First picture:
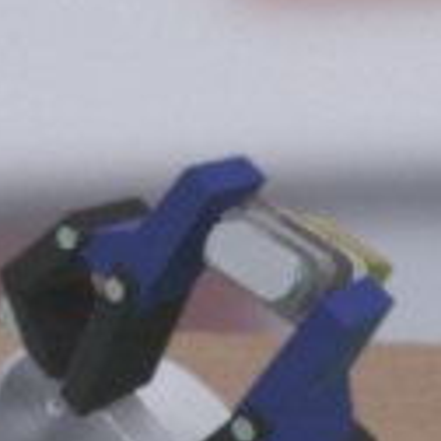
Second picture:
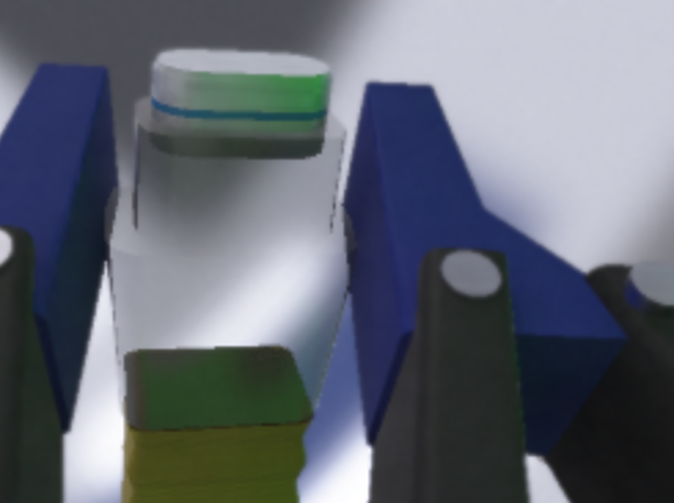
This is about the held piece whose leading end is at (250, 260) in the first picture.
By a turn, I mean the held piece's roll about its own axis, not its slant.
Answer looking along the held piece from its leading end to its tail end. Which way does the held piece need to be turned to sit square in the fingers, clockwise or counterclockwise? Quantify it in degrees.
10° clockwise
